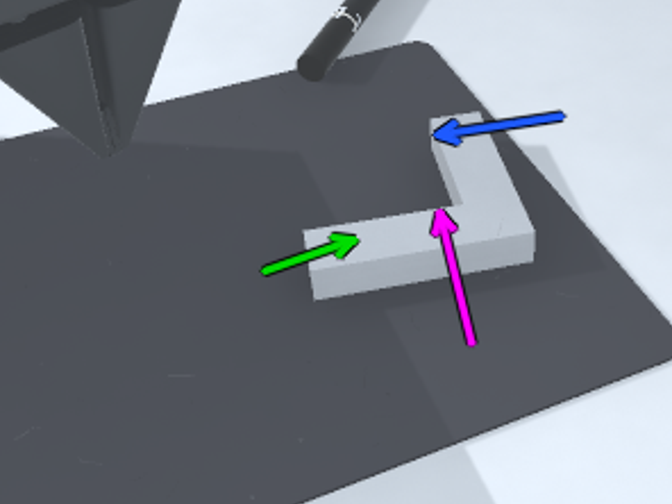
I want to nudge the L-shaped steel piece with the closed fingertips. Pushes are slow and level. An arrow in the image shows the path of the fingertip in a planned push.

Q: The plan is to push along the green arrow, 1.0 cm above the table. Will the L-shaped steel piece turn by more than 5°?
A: No.
